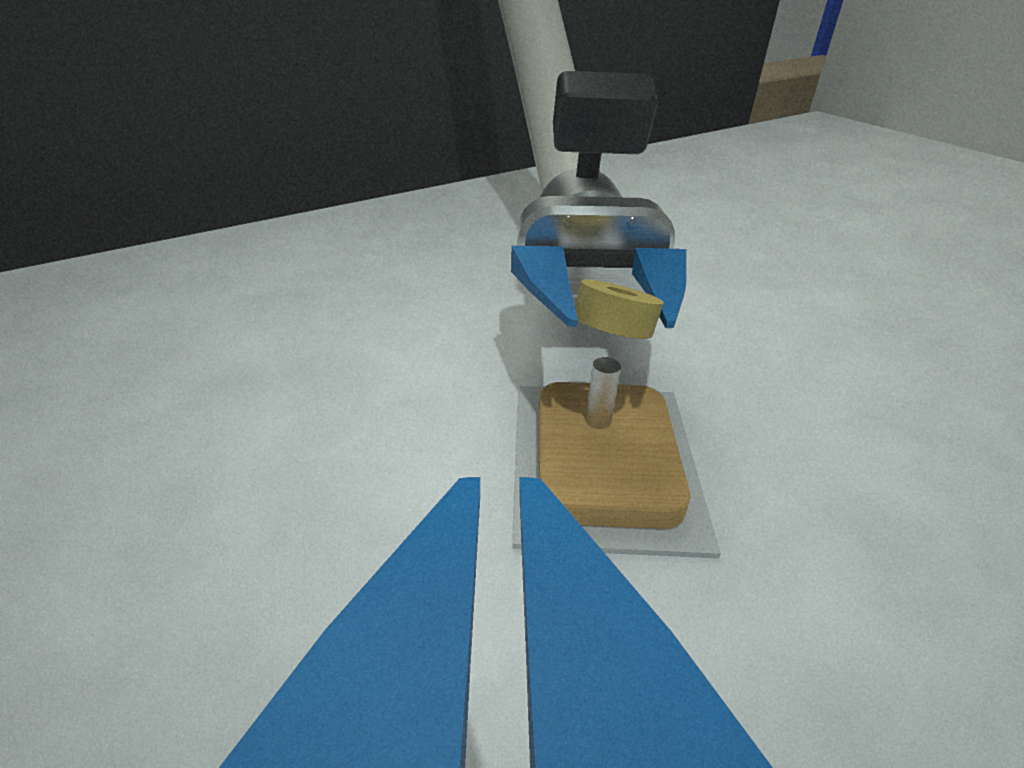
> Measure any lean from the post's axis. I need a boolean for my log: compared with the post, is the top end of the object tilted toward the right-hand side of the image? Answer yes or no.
yes
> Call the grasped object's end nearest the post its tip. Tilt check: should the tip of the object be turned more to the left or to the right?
right
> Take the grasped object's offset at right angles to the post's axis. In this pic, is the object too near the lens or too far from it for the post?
Too far
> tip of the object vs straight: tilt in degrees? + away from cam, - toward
-20°
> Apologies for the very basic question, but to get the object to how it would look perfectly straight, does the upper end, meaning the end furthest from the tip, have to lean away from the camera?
No
